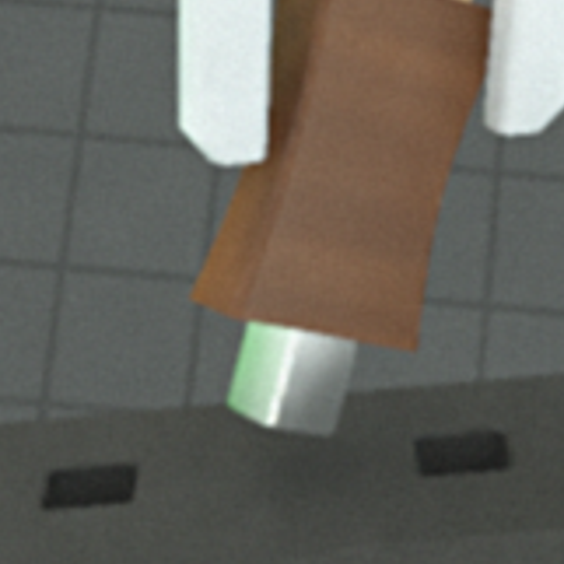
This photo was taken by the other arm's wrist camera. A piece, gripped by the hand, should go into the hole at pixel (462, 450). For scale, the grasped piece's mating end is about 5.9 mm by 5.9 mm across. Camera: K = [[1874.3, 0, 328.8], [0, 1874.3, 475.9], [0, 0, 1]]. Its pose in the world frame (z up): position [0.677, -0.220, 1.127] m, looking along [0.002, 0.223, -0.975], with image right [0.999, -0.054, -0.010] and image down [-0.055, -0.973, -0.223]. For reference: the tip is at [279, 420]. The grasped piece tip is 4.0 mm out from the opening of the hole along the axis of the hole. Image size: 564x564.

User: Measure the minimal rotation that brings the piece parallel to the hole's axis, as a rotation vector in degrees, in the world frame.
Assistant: [15, -13, 16]
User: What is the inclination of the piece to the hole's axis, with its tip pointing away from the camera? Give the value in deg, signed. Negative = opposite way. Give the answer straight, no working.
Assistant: -16
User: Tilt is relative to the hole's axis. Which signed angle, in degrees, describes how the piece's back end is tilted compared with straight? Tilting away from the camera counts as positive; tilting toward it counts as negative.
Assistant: +16°
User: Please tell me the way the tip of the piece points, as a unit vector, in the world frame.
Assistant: [-0.32, -0.86, -0.39]
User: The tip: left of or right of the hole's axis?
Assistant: Left
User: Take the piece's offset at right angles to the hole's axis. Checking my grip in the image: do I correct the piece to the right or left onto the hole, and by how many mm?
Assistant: Right, 13.0 mm
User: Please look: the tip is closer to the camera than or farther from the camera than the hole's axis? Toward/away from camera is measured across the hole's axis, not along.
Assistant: Closer
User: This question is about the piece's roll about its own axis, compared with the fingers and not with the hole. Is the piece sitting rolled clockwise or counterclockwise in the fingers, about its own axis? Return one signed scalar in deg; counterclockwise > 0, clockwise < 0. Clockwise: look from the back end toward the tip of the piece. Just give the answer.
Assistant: 15
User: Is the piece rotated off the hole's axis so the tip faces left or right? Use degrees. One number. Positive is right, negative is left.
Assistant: -20
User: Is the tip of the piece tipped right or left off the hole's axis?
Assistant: Left
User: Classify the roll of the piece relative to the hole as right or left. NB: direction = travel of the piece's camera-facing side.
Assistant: Right
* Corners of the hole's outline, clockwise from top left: [412, 434], [503, 426], [514, 467], [419, 475]
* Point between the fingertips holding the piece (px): [377, 138]
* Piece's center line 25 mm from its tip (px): [374, 76]
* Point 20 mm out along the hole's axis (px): [447, 188]
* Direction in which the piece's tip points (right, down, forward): [-0.27, 0.95, 0.19]
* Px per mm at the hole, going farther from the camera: 6.2
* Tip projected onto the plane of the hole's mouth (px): [284, 470]
